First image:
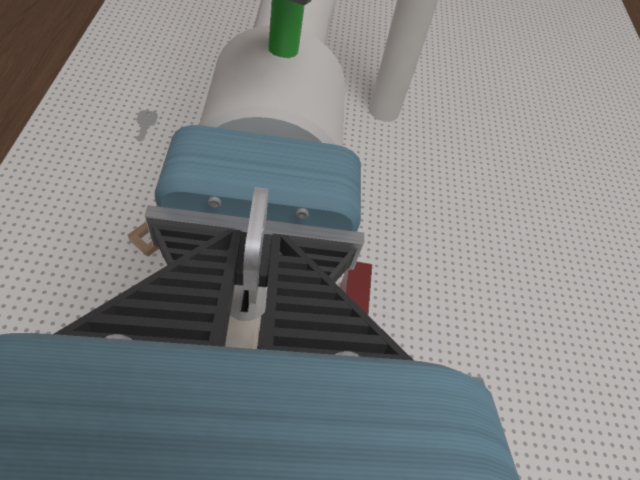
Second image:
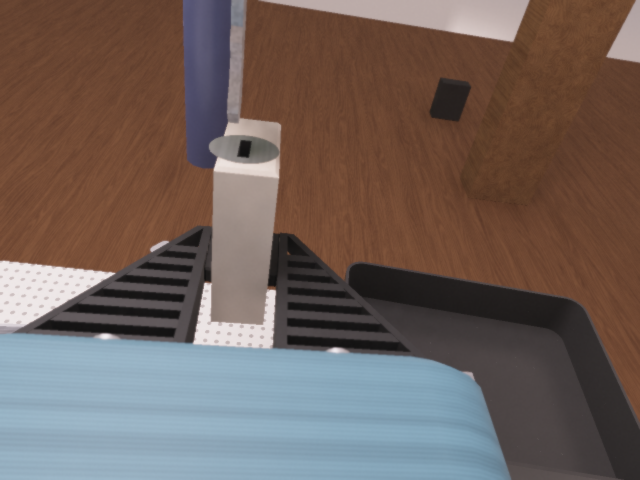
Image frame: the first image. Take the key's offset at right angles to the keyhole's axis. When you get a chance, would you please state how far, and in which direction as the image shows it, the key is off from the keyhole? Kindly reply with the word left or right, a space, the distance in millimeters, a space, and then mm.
right 2 mm
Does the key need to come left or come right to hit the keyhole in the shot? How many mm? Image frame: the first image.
Left, 2 mm
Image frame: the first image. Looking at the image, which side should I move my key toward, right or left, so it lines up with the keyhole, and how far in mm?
Left, 2 mm
